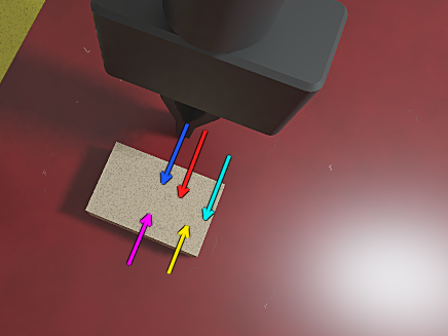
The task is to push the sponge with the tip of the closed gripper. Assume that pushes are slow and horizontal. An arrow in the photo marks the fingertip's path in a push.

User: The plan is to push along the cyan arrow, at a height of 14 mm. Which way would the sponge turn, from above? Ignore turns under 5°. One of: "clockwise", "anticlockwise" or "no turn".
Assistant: clockwise
